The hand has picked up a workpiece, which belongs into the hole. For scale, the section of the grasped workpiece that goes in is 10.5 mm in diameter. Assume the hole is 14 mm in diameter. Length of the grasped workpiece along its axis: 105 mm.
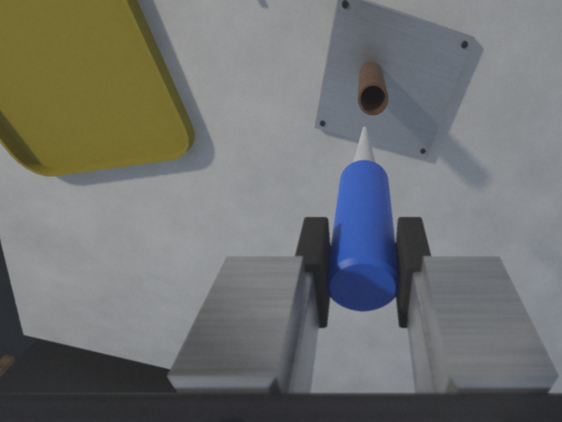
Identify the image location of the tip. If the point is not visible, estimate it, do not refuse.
[364, 129]
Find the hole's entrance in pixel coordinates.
[373, 99]
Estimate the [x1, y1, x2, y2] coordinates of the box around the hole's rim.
[360, 85, 385, 112]
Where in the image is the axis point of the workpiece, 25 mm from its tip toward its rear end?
[364, 149]
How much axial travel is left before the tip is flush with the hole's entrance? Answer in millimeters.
Can't tell exactly from nearly end-on: probably 33 to 55 mm. A side view would help.
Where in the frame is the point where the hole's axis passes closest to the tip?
[375, 125]
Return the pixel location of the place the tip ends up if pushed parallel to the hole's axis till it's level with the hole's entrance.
[364, 102]
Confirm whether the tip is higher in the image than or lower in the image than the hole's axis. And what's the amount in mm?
1.4 mm lower
